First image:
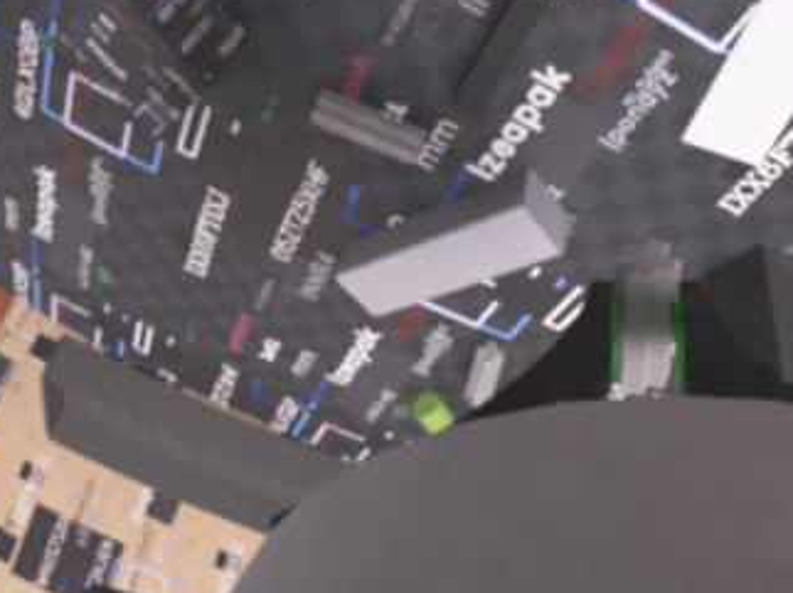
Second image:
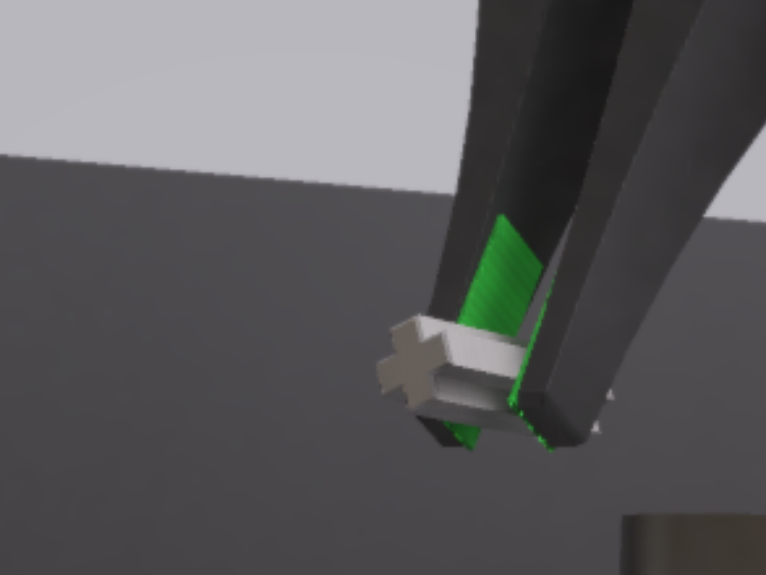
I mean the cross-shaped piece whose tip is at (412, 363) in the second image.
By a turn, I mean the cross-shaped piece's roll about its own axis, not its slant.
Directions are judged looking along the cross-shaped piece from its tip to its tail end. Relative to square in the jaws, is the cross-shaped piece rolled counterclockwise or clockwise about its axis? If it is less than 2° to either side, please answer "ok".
Counterclockwise
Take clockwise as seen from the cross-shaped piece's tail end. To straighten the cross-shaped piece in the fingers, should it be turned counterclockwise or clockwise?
Counterclockwise
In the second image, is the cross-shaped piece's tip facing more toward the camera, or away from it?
Toward
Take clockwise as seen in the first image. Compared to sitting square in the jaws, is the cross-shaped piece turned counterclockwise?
No
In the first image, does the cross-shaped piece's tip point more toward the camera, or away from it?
Away
